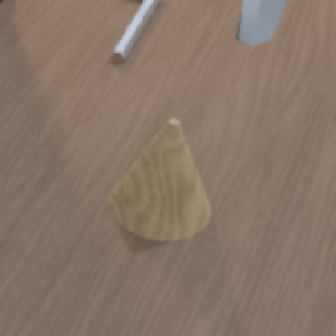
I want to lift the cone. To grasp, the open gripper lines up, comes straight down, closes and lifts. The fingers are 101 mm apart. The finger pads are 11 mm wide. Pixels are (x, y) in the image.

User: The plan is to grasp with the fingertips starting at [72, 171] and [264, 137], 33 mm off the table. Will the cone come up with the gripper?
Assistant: Yes
